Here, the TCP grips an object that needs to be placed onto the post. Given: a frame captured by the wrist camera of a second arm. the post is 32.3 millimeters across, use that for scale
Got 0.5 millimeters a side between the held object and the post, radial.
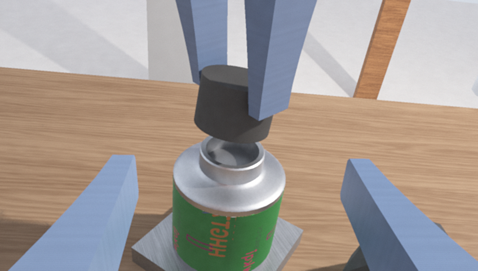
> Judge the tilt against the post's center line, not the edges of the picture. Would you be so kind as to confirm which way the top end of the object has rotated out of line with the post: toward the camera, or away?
Away

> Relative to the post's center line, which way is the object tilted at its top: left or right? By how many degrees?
5.0° right

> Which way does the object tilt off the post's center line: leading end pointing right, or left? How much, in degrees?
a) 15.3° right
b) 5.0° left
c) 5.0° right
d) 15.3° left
b
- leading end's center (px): (231, 125)
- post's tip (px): (232, 148)
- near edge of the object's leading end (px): (229, 142)
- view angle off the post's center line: 54.2°
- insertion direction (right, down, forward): [-0.11, 0.83, 0.55]
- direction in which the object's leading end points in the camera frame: [-0.20, 0.89, 0.42]
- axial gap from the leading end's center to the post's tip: 12.8 mm
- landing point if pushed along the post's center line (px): (229, 147)
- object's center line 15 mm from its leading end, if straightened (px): (234, 97)
